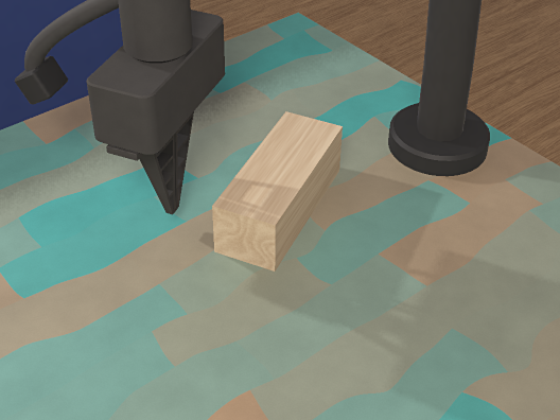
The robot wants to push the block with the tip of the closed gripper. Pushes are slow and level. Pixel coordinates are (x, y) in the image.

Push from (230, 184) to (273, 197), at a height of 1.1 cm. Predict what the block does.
It slides along with almost no turn.
